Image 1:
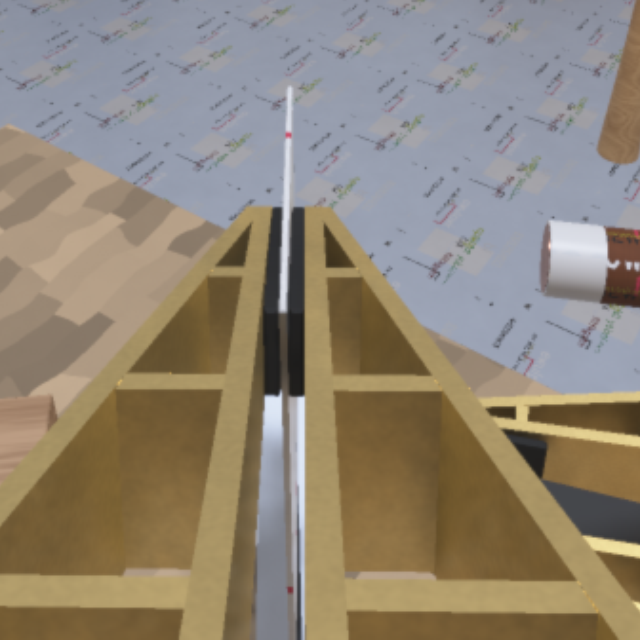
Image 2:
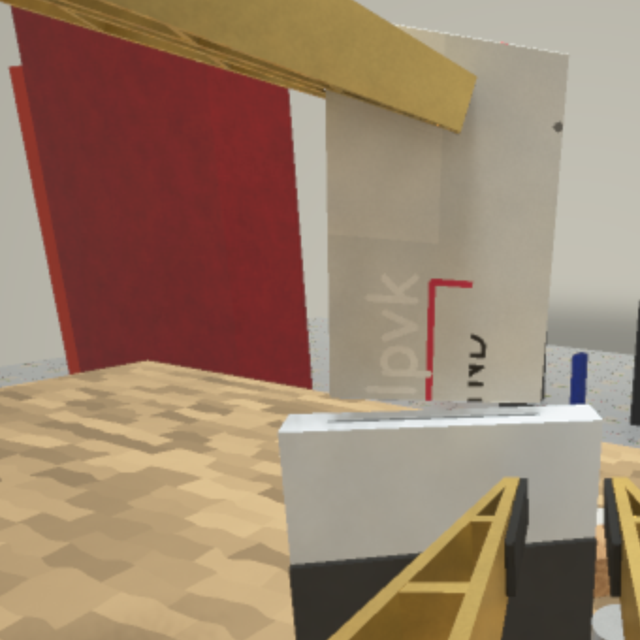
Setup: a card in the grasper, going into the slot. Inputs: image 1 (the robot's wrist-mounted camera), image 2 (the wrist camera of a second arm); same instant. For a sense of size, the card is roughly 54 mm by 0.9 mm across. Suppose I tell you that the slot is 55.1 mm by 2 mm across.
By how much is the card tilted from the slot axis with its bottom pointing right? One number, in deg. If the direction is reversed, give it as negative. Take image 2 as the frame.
-3
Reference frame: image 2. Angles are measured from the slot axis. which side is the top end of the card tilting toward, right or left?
right
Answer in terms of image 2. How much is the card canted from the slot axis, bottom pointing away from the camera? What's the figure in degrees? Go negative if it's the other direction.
0
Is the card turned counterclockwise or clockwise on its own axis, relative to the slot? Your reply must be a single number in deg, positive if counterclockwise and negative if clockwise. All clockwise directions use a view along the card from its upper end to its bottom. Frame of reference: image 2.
-2
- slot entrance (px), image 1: (295, 565)
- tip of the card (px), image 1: (294, 548)
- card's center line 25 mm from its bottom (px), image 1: (293, 460)
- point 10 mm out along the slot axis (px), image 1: (294, 534)
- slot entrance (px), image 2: (438, 417)
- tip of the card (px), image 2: (439, 400)
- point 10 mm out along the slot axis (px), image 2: (437, 381)
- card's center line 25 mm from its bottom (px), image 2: (442, 305)
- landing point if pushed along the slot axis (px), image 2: (439, 417)
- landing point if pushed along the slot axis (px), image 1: (295, 562)
